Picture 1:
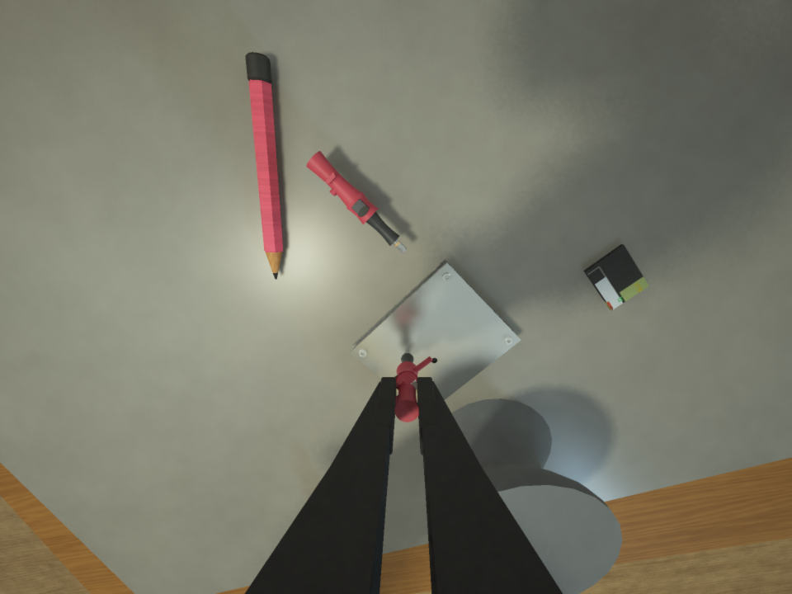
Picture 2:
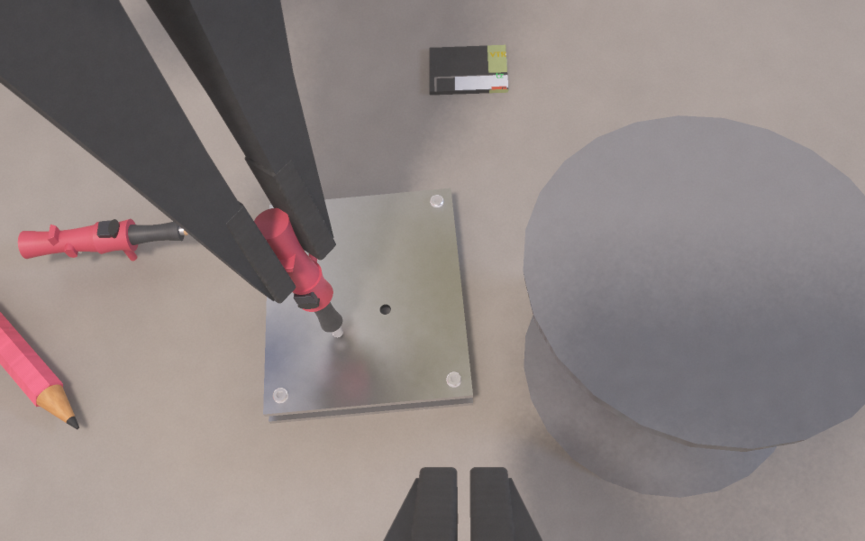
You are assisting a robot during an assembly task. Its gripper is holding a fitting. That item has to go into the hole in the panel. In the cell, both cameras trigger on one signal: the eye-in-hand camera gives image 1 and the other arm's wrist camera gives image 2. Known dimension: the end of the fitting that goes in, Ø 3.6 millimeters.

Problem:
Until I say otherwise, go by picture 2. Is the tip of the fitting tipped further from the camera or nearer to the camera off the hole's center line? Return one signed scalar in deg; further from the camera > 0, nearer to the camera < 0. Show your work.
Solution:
Tip at [338, 332]
50 mm back along its center line: [286, 248]
If it were straight, that would be at [309, 258]
The difference has a component of 17.1 px further from the camera
At about 3.13 px/mm, that's 17.1 / 3.13 = 5.5 mm
Its back end leans asin(5.5 / 50) = 6° that way, so its tip points nearer to the camera
So: -6
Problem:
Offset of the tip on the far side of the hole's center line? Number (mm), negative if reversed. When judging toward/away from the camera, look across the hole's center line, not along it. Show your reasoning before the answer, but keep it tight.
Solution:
Picture 2: tip at [338, 332], hole at [385, 309]
Picture 1: tip at [407, 354], hole at [434, 360]
Let g be the gap along the axis, d the offset away from picture 2's camera, and s the offset to the right in picture 2
s ≈ -17.1 mm
In picture 2 it looks -3.7 mm out along the axis: 0.44 g + 0.89 d + 0.07 s = -3.7
In picture 1 it looks -6.5 mm out along the axis: 0.52 g - 0.61 d + 0.6 s = -6.5
Solving: g = 2.5 mm, d = -4.0 mm
So: -4.0
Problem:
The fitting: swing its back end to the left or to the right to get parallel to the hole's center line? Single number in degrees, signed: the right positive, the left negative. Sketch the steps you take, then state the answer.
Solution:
Tip at [338, 332]
50 mm back along its center line: [286, 248]
If it were straight, that would be at [309, 258]
The difference has a component of 19.9 px to the left
At about 3.72 px/mm, that's 19.9 / 3.72 = 5.3 mm
Its back end leans asin(5.3 / 50) = 6° that way, so its tip points to the right
So: 6
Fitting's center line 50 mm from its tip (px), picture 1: [407, 396]
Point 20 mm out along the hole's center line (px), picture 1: [438, 379]
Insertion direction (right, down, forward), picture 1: [0.01, -0.33, 0.94]
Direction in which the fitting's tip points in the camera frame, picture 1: [0.04, -0.19, 0.98]
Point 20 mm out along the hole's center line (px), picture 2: [378, 281]
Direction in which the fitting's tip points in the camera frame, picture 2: [0.18, 0.53, 0.83]
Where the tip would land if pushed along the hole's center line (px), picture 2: [339, 335]
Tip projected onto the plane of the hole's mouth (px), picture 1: [407, 352]
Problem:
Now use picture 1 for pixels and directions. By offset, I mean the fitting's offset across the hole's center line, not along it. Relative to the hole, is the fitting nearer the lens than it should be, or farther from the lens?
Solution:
Nearer
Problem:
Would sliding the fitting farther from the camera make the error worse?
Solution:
No
